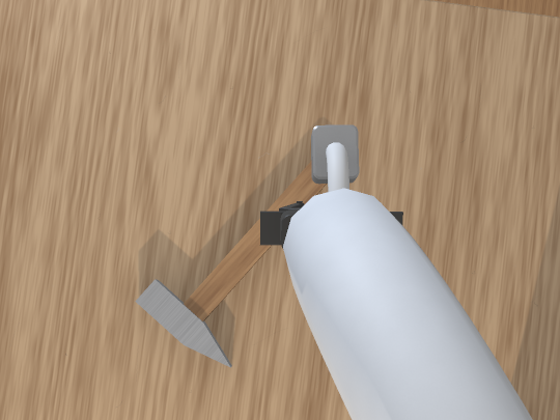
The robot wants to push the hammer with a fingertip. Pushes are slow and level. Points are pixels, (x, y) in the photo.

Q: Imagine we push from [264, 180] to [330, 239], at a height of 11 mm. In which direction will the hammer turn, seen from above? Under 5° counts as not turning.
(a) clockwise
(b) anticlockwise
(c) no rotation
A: a
